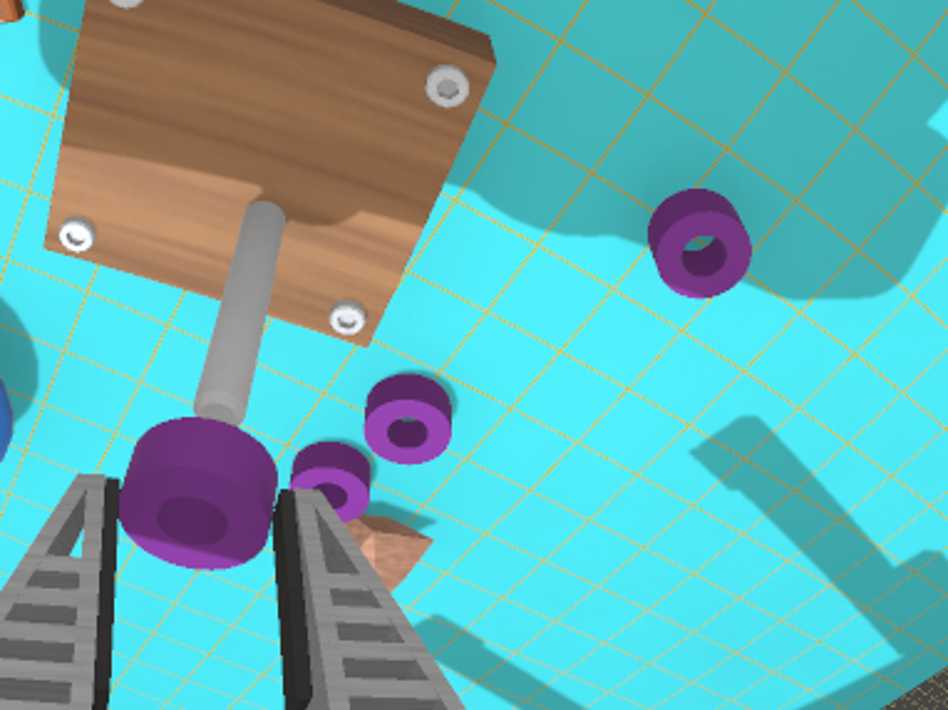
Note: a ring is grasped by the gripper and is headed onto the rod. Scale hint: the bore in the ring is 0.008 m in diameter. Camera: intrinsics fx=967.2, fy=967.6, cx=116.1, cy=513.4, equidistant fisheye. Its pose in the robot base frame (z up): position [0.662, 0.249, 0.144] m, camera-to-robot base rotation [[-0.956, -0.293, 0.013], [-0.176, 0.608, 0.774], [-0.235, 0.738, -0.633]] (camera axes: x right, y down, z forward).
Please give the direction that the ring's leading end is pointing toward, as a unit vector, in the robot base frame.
[0.00, -0.01, -1.00]
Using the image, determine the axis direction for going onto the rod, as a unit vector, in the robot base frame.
[0.00, 0.00, -1.00]
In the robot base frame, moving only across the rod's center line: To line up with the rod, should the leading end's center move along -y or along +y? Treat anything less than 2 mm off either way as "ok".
ok
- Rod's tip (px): (217, 416)
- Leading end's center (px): (205, 469)
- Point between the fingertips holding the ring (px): (197, 497)
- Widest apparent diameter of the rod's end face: 36 px
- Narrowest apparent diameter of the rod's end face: 26 px
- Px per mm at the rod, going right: 8.4
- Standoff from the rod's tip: 0.0085 m
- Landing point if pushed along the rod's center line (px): (217, 419)
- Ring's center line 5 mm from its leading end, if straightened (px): (197, 502)
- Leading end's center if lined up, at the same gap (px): (205, 467)
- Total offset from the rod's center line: 0.0005 m
